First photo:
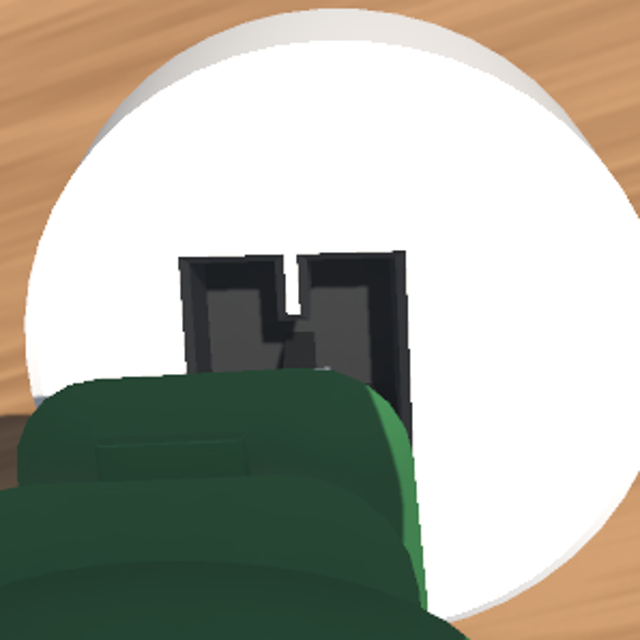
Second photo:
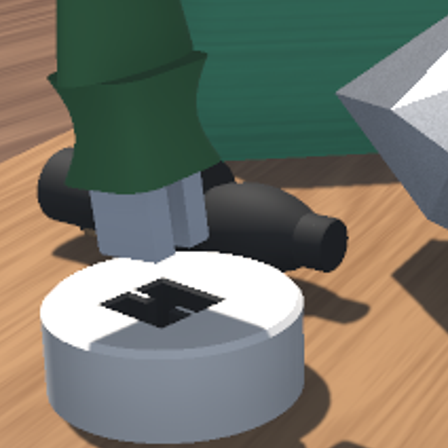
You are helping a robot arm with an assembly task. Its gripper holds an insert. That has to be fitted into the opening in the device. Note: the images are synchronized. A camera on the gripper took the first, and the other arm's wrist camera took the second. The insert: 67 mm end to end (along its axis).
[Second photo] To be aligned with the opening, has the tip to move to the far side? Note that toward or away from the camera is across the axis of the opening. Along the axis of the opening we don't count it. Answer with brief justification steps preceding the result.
The second photo: tip at [154, 246], opening at [162, 301]
The first photo: tip at [239, 465], opening at [296, 359]
Let g be the gap along the axis, d the offset away from the second photo's camera, and s the offset to the right in the second photo
s ≈ -0.8 mm
In the second photo it looks 10.3 mm out along the axis: 0.92 g + 0.4 d = 10.3
In the first photo it looks 8.0 mm out along the axis: 0.36 g - 0.73 d + 0.58 s = 8.0
Solving: g = 13.4 mm, d = -5.0 mm
Answer: Yes
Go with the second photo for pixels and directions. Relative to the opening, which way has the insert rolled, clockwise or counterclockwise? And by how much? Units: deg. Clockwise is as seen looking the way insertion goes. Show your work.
Across its tip, its midline runs from [129, 259] to [179, 235]
Matched to the opening, that would run from [127, 258] to [180, 235]
So it's rolled about 3° counterclockwise
Answer: 3° counterclockwise
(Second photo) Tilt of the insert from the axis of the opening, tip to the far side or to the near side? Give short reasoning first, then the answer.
Tip at [154, 246]
30 mm back along its center line: [131, 90]
If it were straight, that would be at [147, 90]
The difference has a component of 1.8 px to the far side
At about 1.44 px/mm, that's 1.8 / 1.44 = 1.2 mm
Its tail end leans asin(1.2 / 30) = 2° that way, so its tip points to the near side
Answer: Near side
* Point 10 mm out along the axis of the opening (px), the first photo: [294, 408]
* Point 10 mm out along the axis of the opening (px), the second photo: [159, 253]
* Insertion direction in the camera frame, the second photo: [0.01, 0.93, 0.37]
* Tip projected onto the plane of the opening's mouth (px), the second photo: [158, 312]
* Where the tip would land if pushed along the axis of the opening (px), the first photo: [247, 395]
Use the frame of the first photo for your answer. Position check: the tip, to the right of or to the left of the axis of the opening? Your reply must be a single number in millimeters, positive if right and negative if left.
-3.6
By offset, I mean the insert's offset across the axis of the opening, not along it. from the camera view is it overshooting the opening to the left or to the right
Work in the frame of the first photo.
to the left
